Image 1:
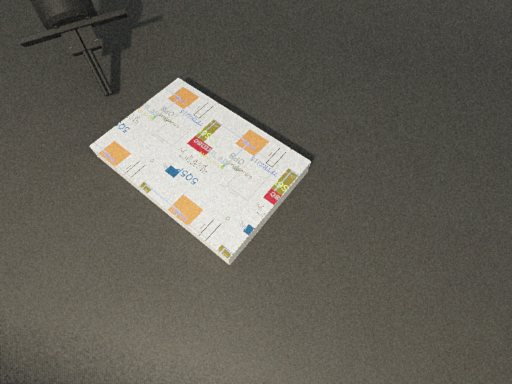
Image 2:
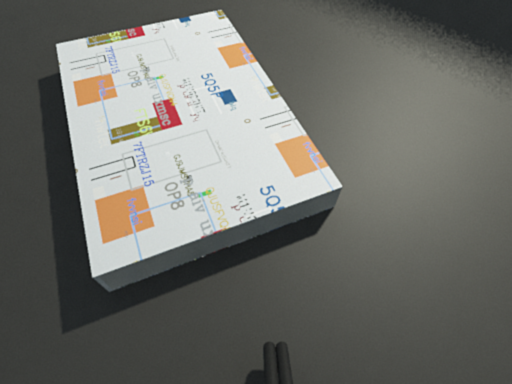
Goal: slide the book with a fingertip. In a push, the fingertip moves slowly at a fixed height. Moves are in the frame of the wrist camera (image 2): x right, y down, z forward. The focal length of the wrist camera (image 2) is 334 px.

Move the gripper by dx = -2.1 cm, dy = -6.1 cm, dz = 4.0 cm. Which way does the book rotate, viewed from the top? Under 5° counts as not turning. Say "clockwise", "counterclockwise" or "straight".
straight

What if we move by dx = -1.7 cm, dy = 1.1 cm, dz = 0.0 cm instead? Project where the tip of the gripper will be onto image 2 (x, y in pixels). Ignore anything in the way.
(235, 374)

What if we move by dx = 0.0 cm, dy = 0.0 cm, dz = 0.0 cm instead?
(274, 348)
